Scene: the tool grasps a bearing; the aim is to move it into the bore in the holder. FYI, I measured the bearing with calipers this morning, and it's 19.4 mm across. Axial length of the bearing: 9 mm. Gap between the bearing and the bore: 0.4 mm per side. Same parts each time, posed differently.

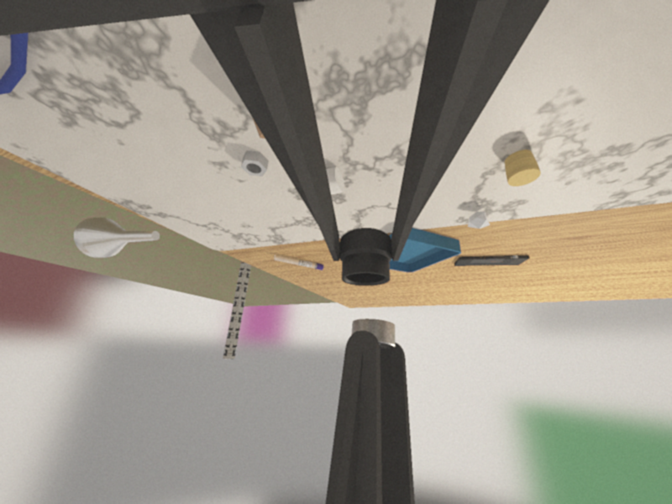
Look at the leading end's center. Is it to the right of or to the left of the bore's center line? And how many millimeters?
3.6 mm right
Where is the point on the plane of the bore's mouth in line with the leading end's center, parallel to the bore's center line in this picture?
(372, 276)

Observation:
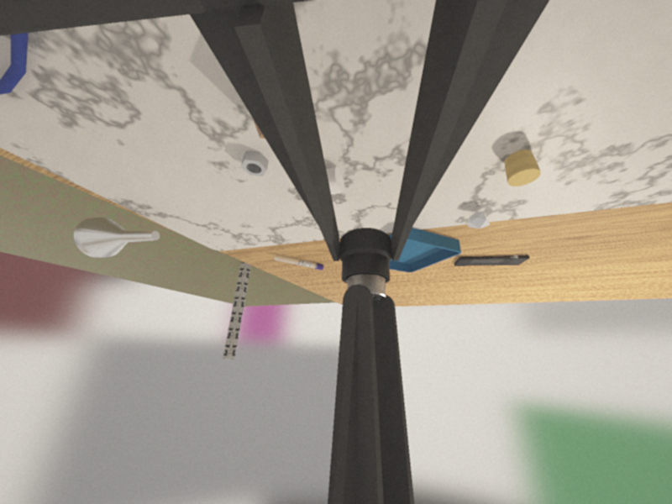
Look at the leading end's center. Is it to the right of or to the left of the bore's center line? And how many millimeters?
0.3 mm right
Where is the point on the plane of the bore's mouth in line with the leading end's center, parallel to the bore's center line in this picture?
(366, 279)

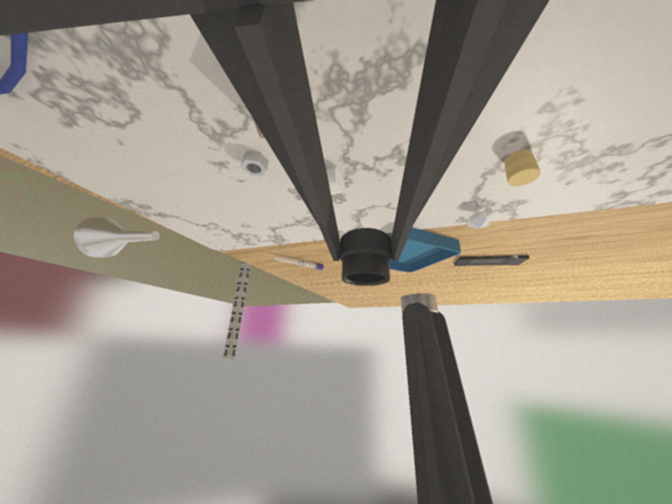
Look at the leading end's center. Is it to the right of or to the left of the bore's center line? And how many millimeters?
27.3 mm right
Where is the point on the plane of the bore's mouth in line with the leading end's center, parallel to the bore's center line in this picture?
(417, 289)

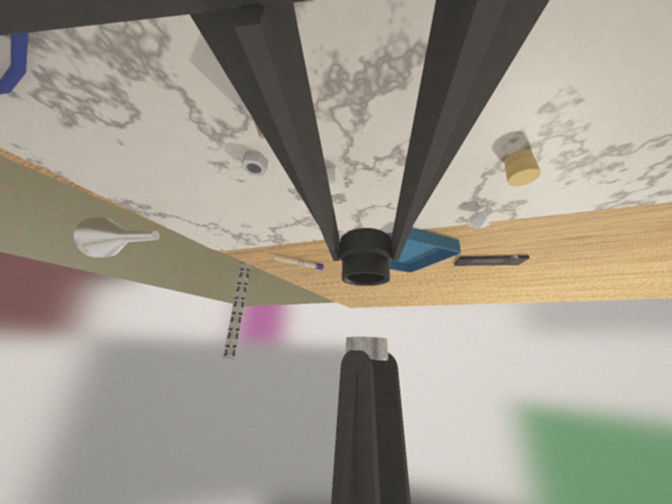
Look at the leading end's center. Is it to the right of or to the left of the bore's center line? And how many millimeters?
0.3 mm right
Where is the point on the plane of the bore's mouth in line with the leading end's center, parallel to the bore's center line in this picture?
(366, 279)

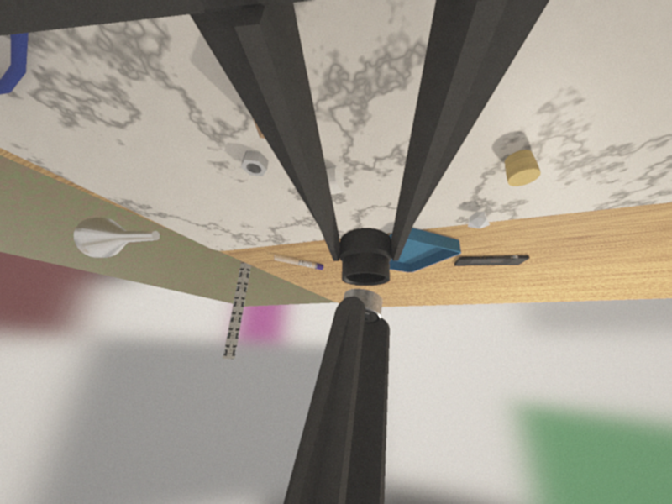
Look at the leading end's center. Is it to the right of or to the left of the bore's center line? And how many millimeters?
1.3 mm left
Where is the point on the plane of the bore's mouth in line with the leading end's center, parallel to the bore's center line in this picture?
(363, 279)

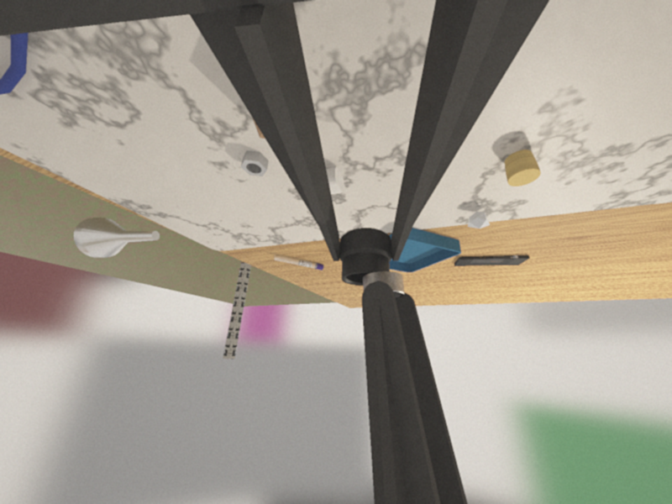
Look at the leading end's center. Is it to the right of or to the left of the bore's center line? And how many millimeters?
8.5 mm right
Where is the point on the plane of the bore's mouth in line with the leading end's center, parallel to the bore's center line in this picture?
(382, 276)

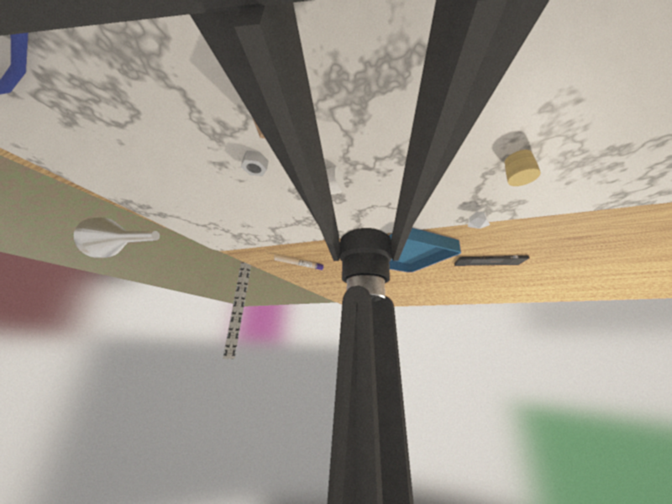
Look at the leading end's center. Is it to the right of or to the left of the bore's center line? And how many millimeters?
0.0 mm
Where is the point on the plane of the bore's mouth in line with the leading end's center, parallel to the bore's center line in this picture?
(365, 279)

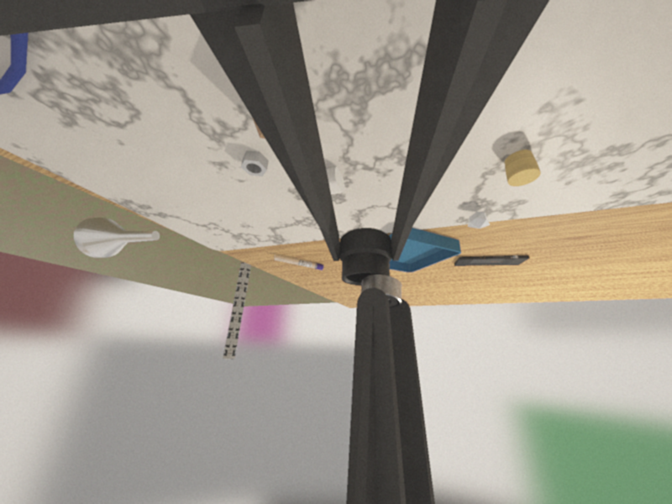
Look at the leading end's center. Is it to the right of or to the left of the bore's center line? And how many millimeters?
8.0 mm right
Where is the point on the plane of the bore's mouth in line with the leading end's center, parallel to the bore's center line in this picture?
(381, 277)
